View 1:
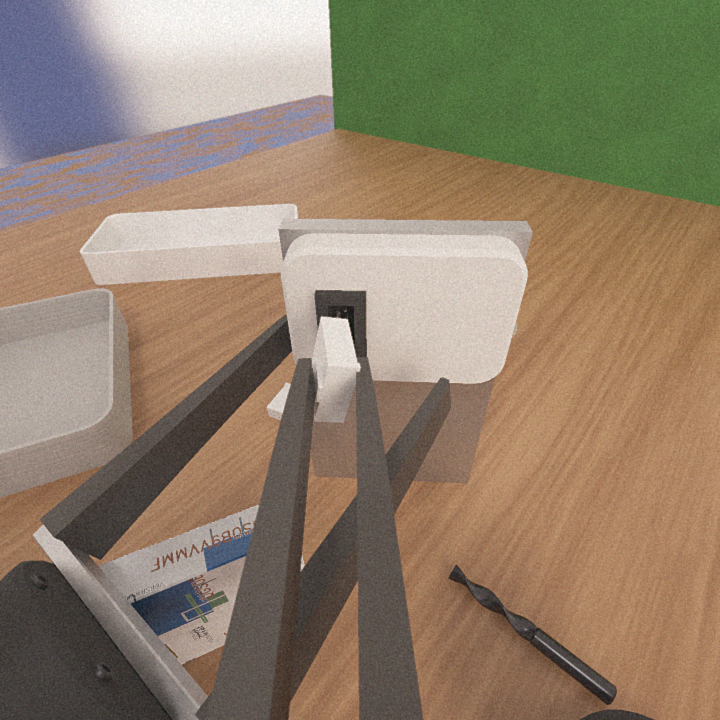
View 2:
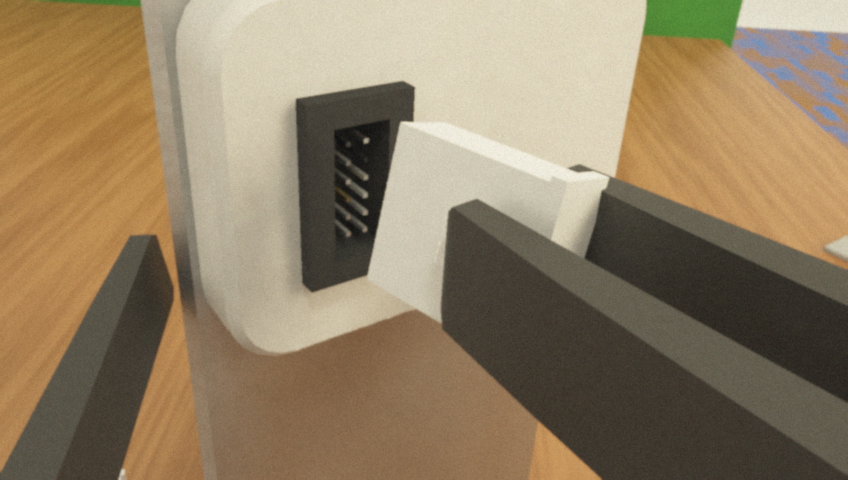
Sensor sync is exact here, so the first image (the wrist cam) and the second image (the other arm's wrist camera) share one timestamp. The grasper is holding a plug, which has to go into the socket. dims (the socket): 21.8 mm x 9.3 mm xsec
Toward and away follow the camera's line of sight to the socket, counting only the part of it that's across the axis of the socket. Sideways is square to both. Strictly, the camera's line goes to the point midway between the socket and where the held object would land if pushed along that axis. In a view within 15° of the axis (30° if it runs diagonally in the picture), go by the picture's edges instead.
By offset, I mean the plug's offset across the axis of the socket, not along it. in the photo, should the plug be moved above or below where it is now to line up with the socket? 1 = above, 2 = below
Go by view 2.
2
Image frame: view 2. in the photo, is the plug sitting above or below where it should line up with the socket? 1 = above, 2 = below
1
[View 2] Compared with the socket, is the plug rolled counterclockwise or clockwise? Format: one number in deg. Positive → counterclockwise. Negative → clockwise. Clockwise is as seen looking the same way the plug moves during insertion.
-14.2
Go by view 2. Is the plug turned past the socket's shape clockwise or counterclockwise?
clockwise
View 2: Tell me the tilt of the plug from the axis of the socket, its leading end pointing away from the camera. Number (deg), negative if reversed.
-9.3
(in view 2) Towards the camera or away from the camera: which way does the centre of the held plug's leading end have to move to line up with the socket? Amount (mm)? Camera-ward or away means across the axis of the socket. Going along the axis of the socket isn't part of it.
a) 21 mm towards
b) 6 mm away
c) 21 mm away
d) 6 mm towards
b
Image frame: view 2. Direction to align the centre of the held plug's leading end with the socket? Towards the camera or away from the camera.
away
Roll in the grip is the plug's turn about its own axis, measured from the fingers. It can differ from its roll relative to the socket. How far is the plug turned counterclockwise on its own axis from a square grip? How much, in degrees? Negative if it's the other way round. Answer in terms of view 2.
-14.3
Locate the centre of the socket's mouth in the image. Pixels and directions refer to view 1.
[341, 330]
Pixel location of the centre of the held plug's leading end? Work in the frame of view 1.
[328, 343]
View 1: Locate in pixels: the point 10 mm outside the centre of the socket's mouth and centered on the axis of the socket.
[339, 348]
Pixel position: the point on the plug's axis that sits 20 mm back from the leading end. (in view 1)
[334, 385]
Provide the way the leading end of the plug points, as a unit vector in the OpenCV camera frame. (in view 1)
[-0.15, -0.65, 0.74]
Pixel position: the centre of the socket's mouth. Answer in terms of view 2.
[362, 192]
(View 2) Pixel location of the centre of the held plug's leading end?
[404, 200]
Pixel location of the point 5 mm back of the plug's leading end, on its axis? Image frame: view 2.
[432, 214]
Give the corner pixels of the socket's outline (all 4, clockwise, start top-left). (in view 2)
[334, 129], [390, 118], [386, 247], [335, 262]
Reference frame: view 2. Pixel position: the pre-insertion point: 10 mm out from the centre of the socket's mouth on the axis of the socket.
[398, 220]
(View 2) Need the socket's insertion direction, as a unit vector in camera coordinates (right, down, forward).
[-0.56, -0.43, 0.71]
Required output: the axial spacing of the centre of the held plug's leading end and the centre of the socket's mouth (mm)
15 mm
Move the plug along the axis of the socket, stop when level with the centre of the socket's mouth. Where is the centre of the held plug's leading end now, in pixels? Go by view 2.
[345, 158]
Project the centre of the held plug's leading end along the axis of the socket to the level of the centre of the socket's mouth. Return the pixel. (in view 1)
[333, 316]
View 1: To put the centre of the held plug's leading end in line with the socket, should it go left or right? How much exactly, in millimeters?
right, 4 mm
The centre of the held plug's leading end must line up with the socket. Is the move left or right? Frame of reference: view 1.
right
